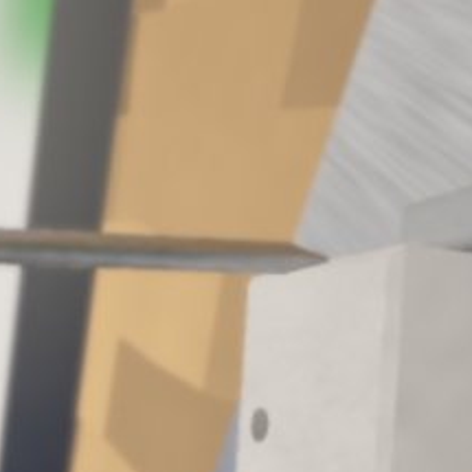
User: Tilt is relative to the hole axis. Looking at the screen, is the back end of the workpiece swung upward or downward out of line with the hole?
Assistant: downward
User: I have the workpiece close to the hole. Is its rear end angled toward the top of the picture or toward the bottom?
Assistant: Bottom
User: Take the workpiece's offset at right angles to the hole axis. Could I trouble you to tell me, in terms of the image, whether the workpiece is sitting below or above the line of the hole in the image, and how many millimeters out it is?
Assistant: Above, 17 mm
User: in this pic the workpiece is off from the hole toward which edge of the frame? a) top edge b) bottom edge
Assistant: a
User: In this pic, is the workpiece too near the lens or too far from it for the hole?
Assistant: Too near
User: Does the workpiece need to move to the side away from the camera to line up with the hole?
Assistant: Yes
